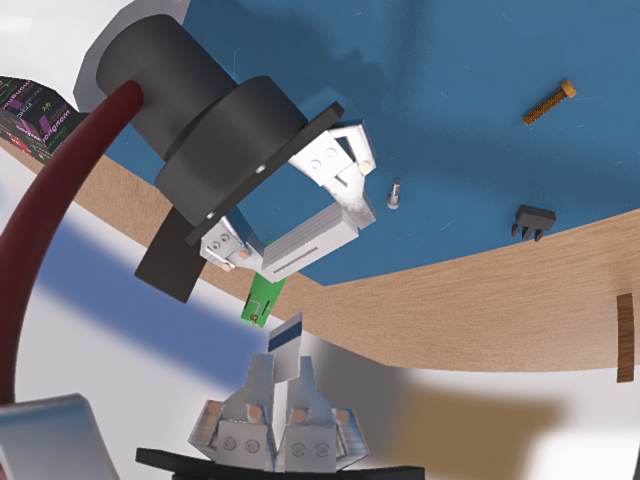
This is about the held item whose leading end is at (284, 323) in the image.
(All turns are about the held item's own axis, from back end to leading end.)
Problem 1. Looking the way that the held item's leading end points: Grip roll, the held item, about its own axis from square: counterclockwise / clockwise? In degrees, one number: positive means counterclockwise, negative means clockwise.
-32
